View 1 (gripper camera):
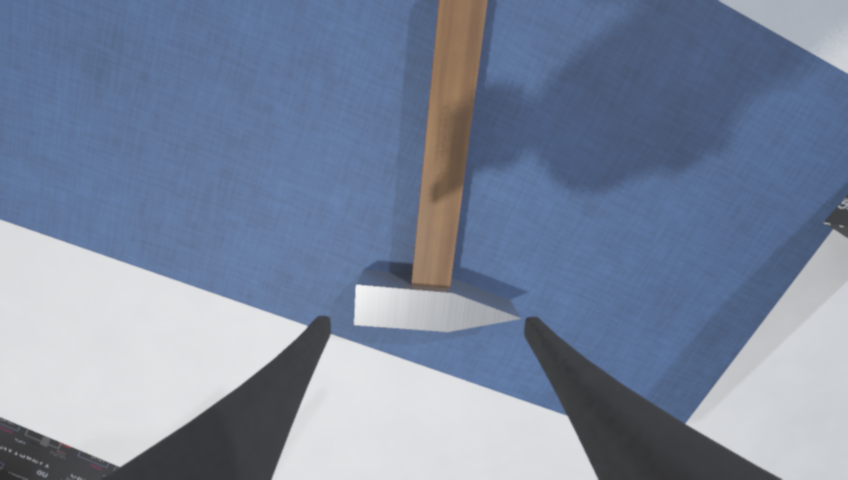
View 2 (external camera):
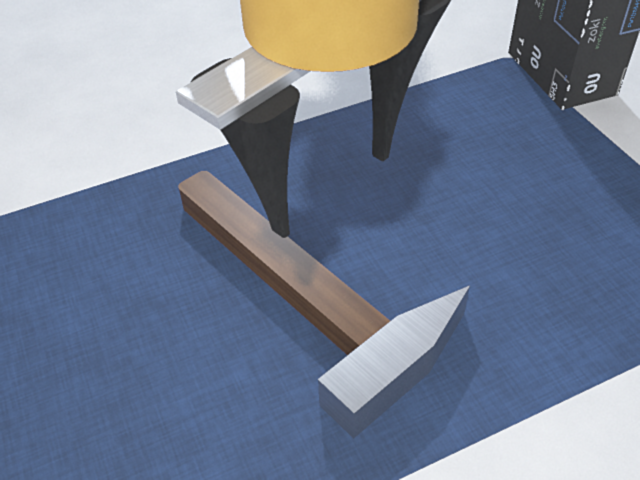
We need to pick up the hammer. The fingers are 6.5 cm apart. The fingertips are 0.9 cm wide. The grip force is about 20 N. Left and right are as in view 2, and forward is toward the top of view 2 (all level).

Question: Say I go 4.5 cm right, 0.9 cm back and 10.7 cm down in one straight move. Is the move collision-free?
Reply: No.
